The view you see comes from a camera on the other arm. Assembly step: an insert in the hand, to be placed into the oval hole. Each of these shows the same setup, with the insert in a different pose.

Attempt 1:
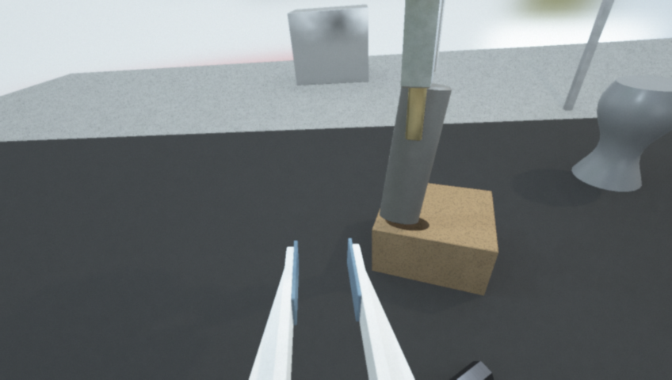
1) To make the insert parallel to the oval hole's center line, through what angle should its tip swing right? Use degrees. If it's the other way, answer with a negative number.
+7
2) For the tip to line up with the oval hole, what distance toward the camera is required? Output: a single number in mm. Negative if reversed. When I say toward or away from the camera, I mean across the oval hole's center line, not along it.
-2.5
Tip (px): (398,218)
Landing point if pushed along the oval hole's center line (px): (398,223)
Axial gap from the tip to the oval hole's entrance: 4.4 mm

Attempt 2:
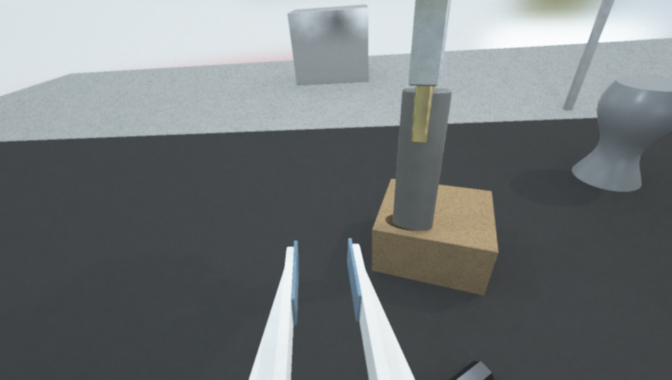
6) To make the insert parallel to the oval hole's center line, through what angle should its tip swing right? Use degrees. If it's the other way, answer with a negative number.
+1
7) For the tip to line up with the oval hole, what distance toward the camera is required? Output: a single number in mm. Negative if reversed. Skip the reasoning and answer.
-4.5
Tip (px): (411,225)
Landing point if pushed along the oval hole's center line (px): (411,226)
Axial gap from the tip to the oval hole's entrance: 1.0 mm

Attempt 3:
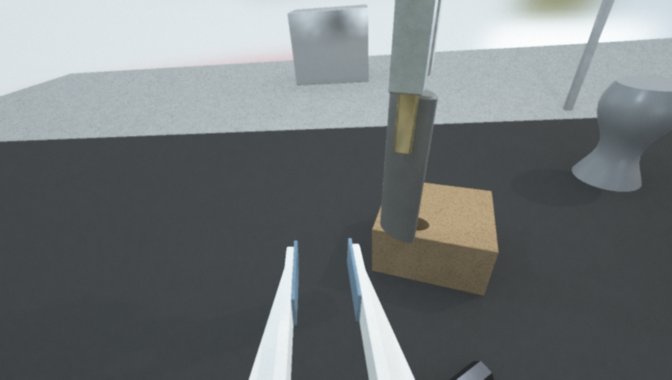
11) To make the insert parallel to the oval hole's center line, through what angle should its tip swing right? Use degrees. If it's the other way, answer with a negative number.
+2
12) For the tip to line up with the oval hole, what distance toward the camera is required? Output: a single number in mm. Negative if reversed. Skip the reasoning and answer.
-20.9
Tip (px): (396,232)
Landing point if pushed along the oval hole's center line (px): (396,240)
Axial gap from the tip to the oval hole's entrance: 8.0 mm
